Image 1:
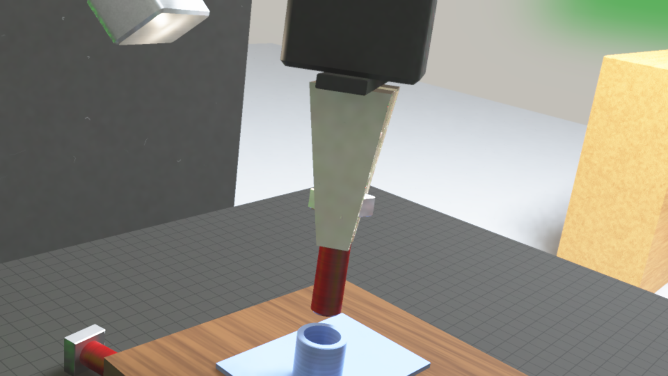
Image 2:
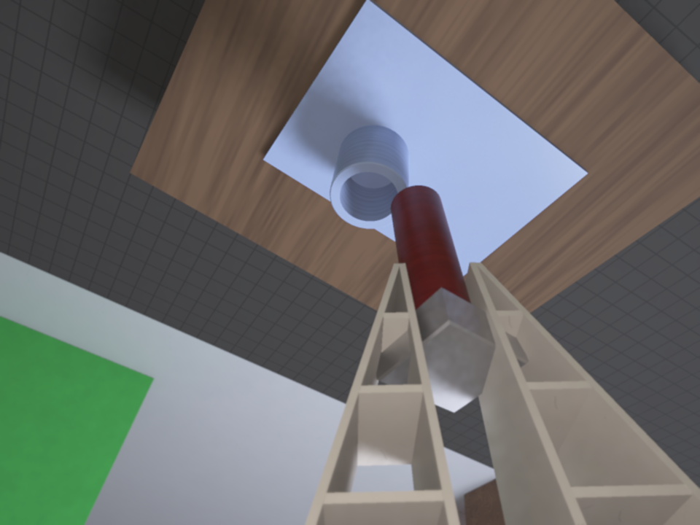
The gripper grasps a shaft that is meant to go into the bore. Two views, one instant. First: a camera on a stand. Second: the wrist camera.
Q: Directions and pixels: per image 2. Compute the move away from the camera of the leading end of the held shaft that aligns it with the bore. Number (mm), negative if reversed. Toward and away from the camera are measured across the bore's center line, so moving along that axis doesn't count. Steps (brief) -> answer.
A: Image 2: tip at [415, 204], bore at [368, 197]
Image 1: tip at [325, 311], bore at [322, 335]
Let g be the gap along the axis, d the offset away from image 2's camera, and s the offset to the right in image 2
s ≈ 14.7 mm
In image 2 it looks 0.4 mm out along the axis: 0.55 g + 0.83 d - 0.07 s = 0.4
In image 1 it looks 11.7 mm out along the axis: 0.87 g - 0.05 d + 0.49 s = 11.7
Solving: g = 5.1 mm, d = -1.6 mm
Final answer: 1.6
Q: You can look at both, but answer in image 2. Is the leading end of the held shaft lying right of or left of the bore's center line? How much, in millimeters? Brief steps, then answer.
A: Tip at [415, 204], bore at [368, 197]
Gap along the axis ≈ 5.0 mm
Pushed straight in, it lands at [415, 195]
Its miss has a component of 46.7 px right
Scale that way ≈ 3.17 px/mm
Offset = 46.7 / 3.17 = 14.7 mm
Final answer: right, 14.7 mm
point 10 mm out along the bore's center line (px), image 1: [324, 317]
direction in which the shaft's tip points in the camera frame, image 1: [-0.14, 0.97, 0.20]
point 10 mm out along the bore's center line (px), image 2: [366, 215]
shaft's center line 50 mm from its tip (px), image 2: [442, 327]
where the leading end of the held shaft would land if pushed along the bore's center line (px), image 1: [324, 320]
